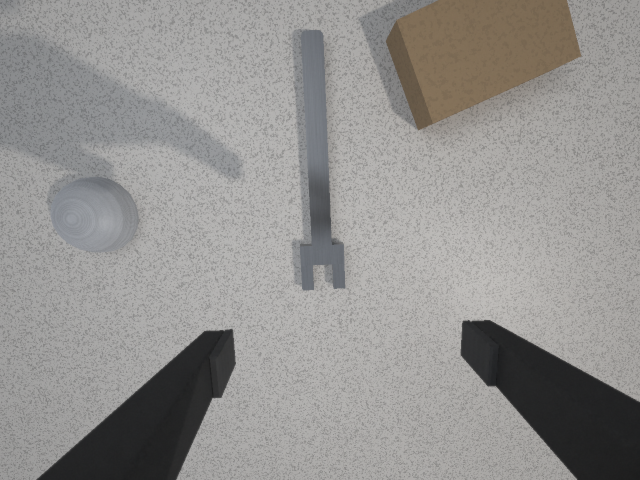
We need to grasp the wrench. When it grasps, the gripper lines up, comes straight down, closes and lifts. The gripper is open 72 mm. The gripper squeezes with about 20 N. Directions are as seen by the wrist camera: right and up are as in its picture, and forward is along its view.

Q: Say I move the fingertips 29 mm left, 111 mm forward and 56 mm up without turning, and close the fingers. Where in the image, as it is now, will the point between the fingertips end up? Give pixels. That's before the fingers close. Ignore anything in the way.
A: (291, 205)

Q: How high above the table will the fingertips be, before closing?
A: 18 mm

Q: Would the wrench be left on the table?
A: Yes

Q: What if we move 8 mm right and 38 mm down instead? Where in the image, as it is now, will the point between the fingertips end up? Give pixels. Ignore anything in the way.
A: (373, 461)

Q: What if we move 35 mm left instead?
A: (238, 341)

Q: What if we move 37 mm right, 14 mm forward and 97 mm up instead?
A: (445, 61)

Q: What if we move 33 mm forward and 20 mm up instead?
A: (341, 269)

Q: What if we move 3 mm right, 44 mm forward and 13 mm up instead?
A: (345, 281)

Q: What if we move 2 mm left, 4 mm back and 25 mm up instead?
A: (342, 264)

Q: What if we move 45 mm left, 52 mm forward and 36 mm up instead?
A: (245, 232)

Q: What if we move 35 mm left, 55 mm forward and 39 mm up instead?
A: (268, 226)
